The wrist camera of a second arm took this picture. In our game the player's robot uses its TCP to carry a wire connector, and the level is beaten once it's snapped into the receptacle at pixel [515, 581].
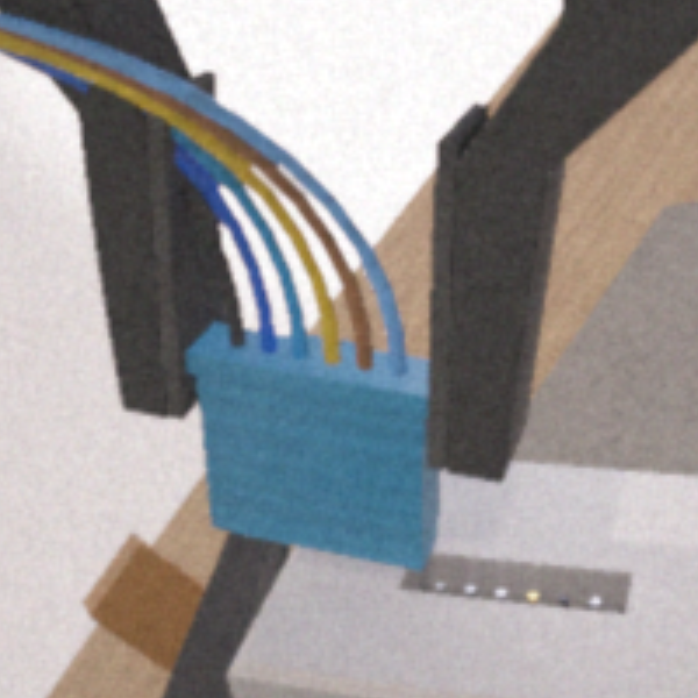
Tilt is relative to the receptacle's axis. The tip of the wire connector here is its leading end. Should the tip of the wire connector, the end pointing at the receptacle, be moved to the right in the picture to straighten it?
Yes
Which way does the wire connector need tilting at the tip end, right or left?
Right
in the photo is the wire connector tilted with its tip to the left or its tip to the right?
left
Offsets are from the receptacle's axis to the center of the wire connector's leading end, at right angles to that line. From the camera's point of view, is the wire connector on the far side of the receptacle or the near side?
The far side
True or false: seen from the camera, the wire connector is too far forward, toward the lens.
False
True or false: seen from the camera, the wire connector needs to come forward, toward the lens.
True
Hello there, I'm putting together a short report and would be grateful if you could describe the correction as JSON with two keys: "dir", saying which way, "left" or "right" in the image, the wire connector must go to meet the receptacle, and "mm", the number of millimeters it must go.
{"dir": "right", "mm": 17.3}
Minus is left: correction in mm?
17.3 mm
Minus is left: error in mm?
-17.3 mm
